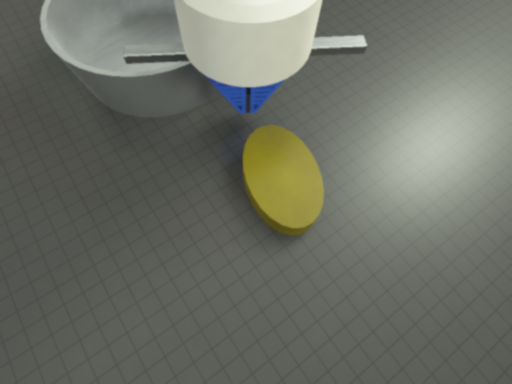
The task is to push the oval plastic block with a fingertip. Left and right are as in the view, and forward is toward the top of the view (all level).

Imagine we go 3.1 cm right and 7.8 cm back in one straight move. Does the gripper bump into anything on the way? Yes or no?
Yes
